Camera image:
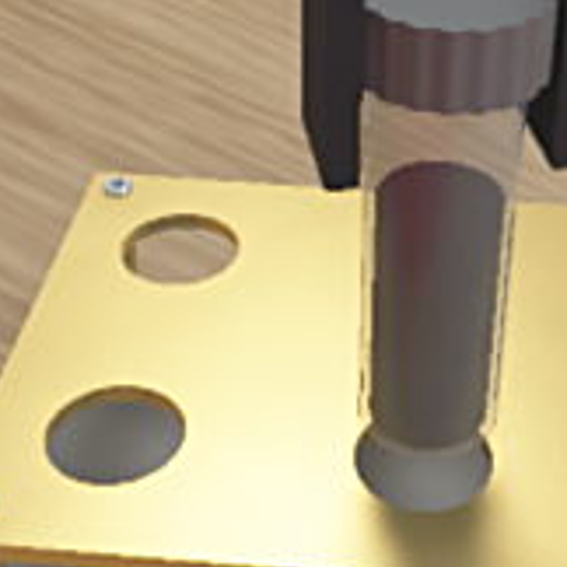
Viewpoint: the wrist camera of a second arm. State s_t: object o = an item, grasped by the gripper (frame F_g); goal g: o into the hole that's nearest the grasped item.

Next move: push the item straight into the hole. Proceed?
Yes. It's lined up and straight, so slide it straight in.
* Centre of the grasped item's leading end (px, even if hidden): x=427, y=415
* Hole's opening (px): x=422, y=457
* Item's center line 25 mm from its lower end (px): x=435, y=278
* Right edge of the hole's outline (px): x=493, y=461
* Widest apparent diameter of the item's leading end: 125 px
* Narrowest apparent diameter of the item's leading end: 88 px
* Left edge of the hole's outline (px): x=352, y=452
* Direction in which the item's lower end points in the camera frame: [-0.04, 0.86, 0.50]
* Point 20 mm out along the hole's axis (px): x=429, y=353
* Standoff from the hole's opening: 8.3 mm
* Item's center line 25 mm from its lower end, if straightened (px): x=435, y=279
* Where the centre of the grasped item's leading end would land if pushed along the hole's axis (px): x=424, y=457
